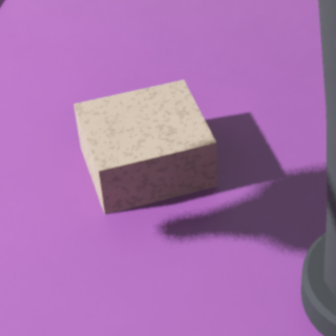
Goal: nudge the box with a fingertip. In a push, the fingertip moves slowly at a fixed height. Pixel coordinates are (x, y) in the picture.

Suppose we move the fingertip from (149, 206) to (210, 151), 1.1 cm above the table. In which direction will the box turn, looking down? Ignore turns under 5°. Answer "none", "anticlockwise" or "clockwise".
anticlockwise
